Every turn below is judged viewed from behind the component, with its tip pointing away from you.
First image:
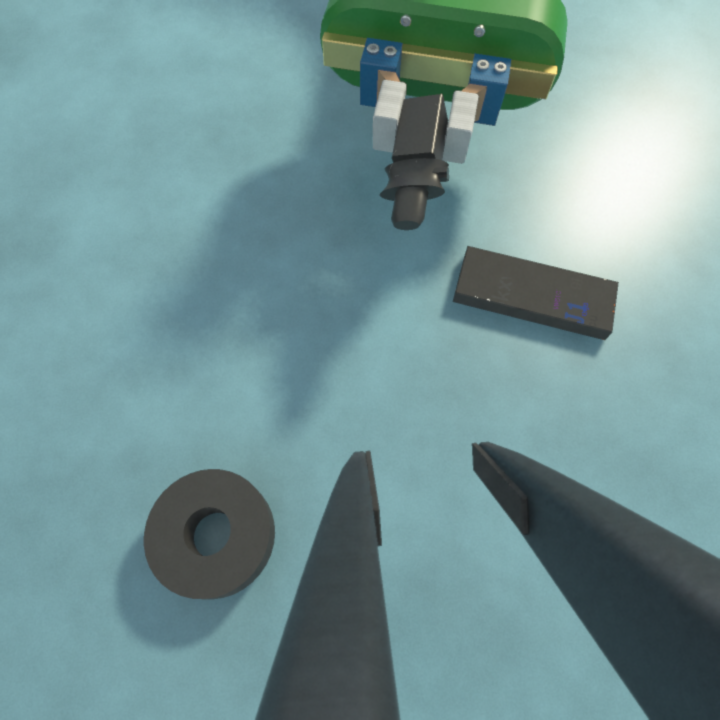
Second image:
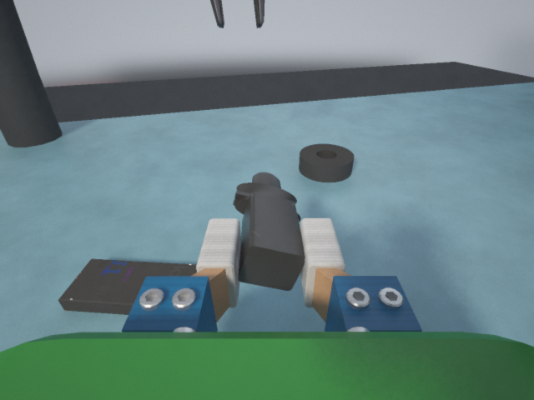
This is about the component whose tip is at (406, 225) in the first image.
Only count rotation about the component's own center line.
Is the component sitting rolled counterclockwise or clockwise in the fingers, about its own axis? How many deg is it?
18 degrees clockwise
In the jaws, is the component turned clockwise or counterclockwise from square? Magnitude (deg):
18 degrees clockwise
